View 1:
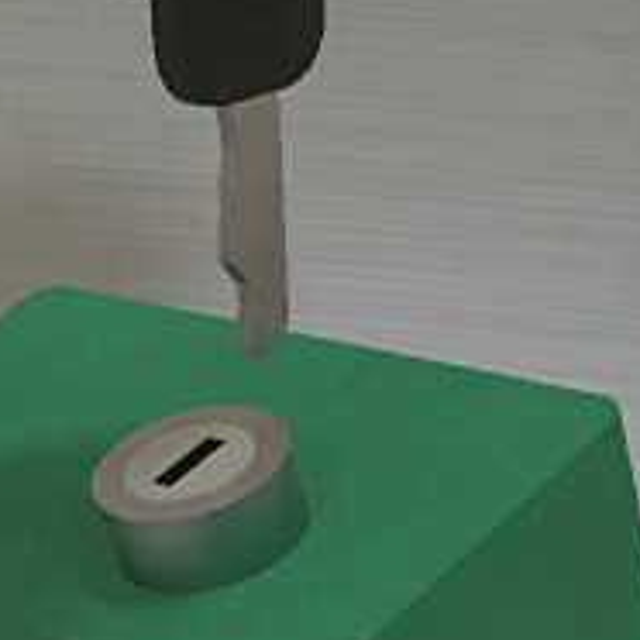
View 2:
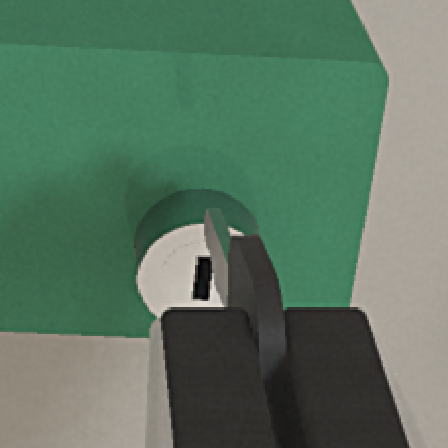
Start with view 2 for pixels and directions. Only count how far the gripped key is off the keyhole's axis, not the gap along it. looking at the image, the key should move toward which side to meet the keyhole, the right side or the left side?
the left side

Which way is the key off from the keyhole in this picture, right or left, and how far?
Right, 2.6 mm

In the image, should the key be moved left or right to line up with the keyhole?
Left

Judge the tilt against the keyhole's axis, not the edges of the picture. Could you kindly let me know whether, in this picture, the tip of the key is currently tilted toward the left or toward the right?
The tip is tilted toward the left.

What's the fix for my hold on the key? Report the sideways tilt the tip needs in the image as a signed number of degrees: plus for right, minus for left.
4°

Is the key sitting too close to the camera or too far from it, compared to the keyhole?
Too close

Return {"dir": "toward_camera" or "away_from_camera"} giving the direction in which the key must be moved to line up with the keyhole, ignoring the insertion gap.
{"dir": "away_from_camera"}

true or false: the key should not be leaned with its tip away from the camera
true

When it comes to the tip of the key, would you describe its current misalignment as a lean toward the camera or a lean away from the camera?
Away
